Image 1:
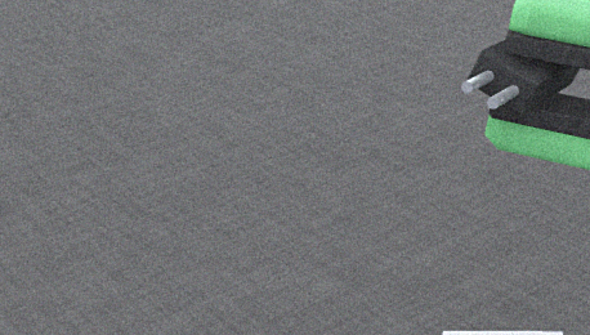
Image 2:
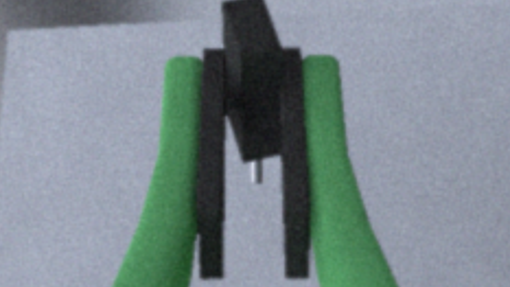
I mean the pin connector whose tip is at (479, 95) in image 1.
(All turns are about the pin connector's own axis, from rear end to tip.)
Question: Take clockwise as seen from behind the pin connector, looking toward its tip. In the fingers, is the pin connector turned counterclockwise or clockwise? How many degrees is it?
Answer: Counterclockwise, 14 deg
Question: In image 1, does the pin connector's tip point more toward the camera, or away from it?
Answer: Toward
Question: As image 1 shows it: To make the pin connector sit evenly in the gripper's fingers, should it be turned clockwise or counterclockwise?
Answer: Counterclockwise
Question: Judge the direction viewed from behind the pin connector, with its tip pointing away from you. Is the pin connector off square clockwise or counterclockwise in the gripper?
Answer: Counterclockwise
